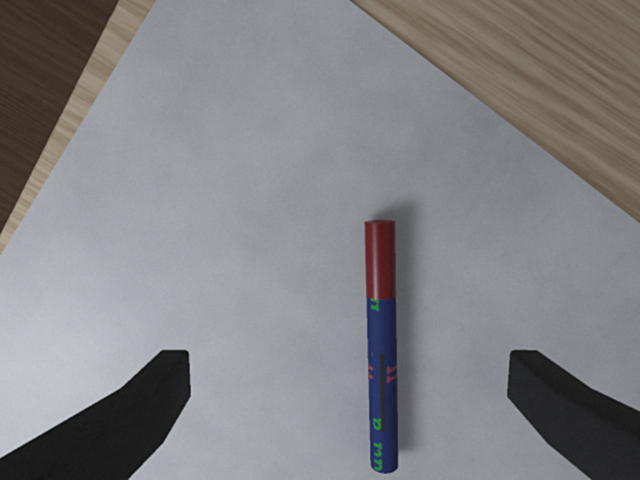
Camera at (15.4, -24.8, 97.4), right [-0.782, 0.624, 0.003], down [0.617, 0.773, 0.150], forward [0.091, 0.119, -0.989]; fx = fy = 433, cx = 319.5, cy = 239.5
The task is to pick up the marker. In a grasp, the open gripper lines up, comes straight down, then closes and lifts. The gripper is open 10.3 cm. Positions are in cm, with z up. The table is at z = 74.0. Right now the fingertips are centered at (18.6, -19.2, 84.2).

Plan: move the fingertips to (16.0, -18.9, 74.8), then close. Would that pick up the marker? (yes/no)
yes

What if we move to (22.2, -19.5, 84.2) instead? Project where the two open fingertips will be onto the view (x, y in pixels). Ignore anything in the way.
(101, 431) and (413, 431)

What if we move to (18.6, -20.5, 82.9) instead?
(176, 328) and (469, 328)

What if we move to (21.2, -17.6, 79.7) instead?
(200, 389) and (436, 389)
